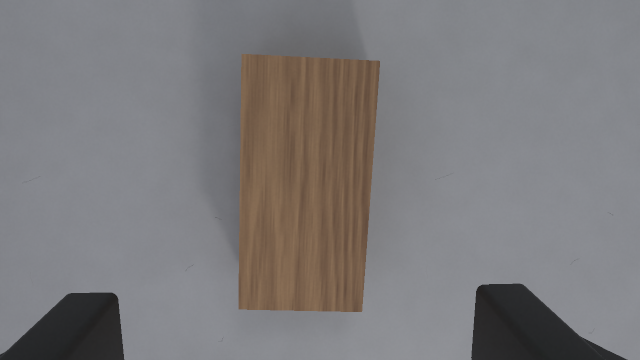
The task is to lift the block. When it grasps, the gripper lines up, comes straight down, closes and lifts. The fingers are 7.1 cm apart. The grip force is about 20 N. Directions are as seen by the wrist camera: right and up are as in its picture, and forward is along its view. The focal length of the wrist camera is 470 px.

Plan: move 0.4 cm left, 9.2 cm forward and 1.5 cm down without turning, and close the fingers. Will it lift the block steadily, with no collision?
Yes
